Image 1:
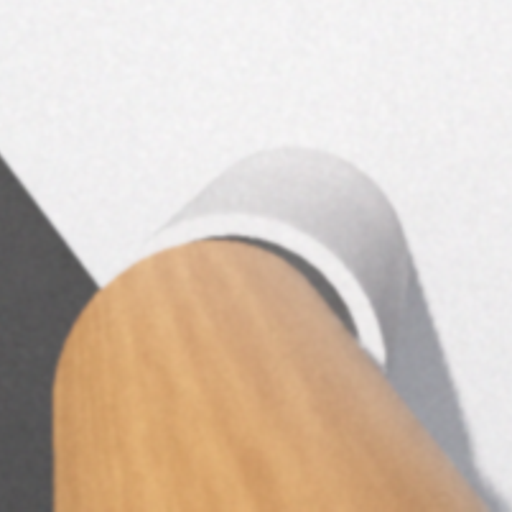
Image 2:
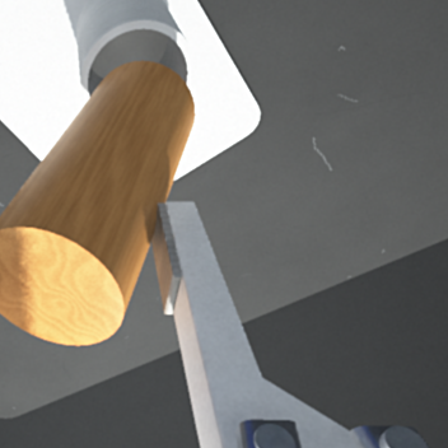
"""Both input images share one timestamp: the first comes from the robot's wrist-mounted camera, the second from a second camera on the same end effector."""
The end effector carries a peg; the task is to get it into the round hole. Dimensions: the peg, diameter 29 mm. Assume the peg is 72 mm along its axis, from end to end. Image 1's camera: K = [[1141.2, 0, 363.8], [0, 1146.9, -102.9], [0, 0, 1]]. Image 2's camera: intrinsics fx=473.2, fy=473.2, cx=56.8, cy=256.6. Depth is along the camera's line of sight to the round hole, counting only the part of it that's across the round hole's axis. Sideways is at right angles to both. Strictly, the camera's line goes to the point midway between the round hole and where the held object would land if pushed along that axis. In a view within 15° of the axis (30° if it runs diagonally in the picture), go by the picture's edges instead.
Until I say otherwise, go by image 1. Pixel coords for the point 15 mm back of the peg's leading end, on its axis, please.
(225, 450)
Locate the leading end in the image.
(202, 387)
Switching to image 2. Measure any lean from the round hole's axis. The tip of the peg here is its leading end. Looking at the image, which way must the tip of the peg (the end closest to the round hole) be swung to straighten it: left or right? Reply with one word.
left
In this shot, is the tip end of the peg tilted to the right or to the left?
It's tilted to the right.
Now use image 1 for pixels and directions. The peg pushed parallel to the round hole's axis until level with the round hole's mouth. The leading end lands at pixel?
(232, 339)
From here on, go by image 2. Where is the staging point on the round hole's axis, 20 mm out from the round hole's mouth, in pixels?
(146, 112)
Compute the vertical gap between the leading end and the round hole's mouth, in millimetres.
13.7
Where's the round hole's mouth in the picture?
(137, 81)
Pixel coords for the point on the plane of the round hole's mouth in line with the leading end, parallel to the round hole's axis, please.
(136, 92)
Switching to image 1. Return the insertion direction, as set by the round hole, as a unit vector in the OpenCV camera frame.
[0.10, 0.04, 0.99]
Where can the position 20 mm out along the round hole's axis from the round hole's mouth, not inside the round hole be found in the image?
(188, 448)
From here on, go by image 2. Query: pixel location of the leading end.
(142, 113)
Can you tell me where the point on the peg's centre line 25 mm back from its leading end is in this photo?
(118, 158)
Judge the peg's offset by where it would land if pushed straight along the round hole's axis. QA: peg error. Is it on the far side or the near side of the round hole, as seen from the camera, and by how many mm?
Far side, 3.1 mm
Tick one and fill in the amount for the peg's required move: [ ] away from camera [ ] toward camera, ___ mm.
Toward camera, 3.1 mm
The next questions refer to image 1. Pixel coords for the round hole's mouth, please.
(233, 368)
